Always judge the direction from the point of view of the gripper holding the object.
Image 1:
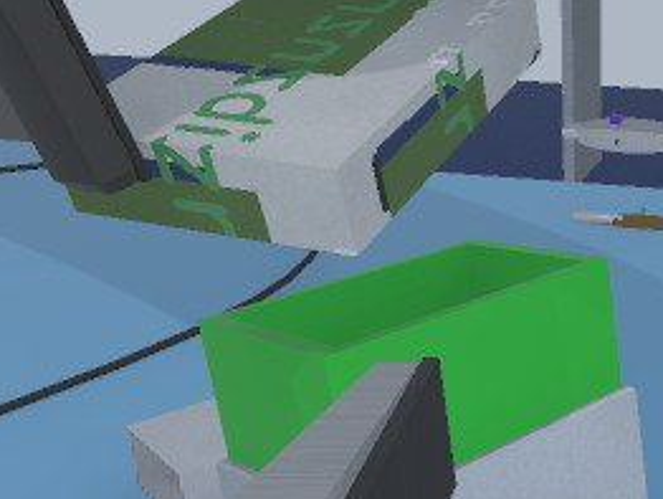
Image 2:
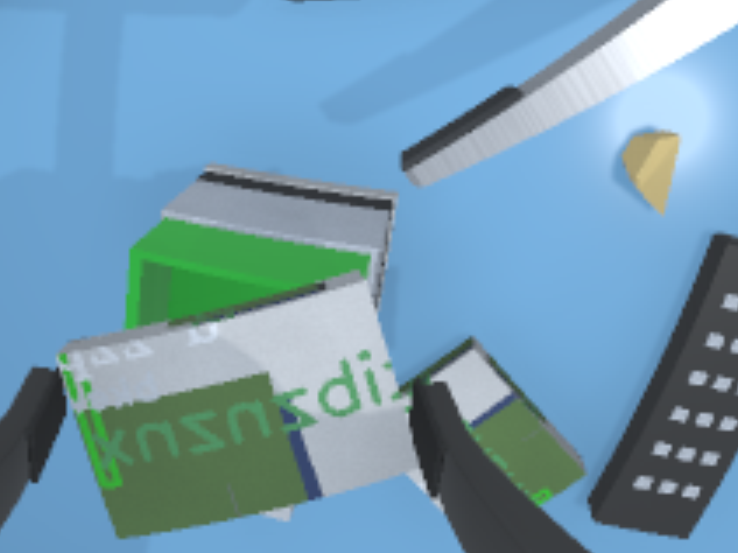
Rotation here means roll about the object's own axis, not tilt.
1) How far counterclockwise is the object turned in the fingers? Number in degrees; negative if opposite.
17.8
